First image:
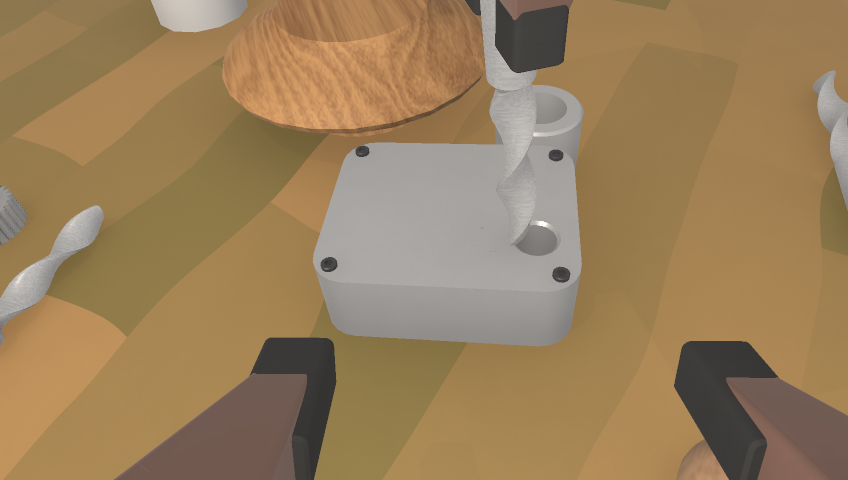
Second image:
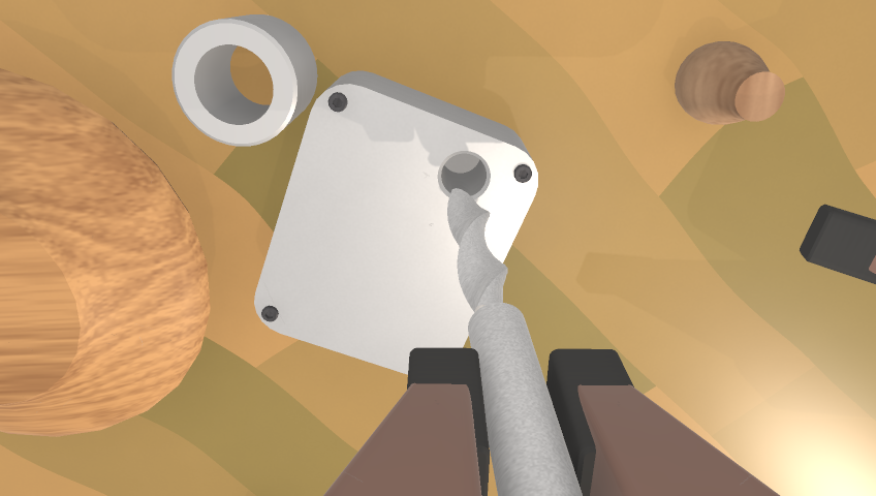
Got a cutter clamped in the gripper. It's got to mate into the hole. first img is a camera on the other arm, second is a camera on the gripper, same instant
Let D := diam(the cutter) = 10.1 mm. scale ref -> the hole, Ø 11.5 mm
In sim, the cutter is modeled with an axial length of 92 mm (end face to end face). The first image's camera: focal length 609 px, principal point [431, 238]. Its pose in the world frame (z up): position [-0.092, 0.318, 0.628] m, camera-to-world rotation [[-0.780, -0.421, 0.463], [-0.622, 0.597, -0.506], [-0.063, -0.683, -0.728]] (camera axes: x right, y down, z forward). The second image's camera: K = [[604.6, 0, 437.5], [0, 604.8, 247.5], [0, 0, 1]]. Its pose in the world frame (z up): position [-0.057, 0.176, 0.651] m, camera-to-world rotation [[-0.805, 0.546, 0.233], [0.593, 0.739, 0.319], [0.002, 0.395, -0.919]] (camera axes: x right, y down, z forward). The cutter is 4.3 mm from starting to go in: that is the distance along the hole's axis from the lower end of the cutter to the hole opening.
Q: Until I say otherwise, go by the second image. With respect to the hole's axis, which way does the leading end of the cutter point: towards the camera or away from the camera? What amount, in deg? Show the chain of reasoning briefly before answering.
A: If it were straight, the cutter would be seen about 19° from end-on
It's seen about 25° from end-on
Its rear end leans 25 - 19 = 6° away from the camera, so its leading end points towards the camera
=> 6° towards
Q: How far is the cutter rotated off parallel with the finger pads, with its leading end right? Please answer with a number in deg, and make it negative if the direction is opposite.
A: -4
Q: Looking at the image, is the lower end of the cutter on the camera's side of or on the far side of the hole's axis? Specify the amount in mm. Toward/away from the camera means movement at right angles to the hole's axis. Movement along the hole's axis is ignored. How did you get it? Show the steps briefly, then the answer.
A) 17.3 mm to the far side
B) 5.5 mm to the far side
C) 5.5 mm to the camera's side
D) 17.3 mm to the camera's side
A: The second image: leading end at [465, 203], hole at [464, 176]
The first image: leading end at [518, 232], hole at [536, 237]
Let g be the gap along the axis, d the offset away from the second image's camera, and s the offset to the right in the second image
s ≈ -0.6 mm
In the second image it looks 6.5 mm out along the axis: 0.29 g + 0.96 d + 0.01 s = 6.5
In the first image it looks 1.1 mm out along the axis: 0.69 g - 0.41 d - 0.6 s = 1.1
Solving: g = 4.3 mm, d = 5.5 mm
=> B
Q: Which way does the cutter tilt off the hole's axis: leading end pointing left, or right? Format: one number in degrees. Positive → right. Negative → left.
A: -3
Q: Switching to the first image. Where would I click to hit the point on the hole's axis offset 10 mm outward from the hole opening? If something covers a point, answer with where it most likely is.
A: [538, 211]
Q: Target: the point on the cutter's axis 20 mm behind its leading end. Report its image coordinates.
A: [516, 181]
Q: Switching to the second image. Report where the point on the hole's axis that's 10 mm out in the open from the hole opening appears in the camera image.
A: [465, 188]
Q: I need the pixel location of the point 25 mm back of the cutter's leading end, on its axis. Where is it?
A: [477, 251]
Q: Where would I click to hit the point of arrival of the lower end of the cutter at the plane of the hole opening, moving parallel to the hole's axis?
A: [464, 197]
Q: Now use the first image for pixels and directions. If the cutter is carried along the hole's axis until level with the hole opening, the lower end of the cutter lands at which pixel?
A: [517, 242]
